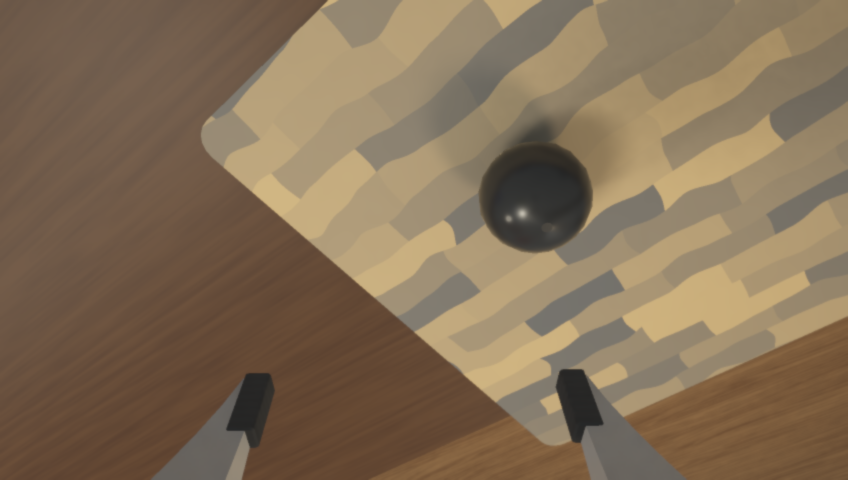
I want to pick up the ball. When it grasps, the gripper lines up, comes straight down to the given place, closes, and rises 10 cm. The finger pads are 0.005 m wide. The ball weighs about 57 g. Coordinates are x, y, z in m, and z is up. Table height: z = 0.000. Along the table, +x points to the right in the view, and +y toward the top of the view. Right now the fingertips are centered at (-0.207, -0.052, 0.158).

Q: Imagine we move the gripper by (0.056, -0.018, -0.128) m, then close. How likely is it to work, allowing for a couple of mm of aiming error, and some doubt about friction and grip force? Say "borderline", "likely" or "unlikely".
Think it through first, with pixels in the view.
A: Open fingertips: (450, 201) and (599, 201)
Their height above the table: 0.030 m
Way in: clear.
The fingers overlap it by 0.026 m from their tips.
Width at the pads: 0.056 m
Once gripped, the pads press on it about 10° from head-on.
Weight: about 57 g
Center of mass: (534, 197), 0.001 m horizontally from the middle of where it's gripped
The pads can hold that.
Answer: likely

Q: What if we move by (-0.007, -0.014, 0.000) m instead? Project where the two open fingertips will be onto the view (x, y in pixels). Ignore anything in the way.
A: (258, 415) and (526, 411)

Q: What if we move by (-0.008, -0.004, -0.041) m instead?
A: (280, 294) and (503, 292)

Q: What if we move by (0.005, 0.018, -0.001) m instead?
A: (283, 328) and (588, 325)
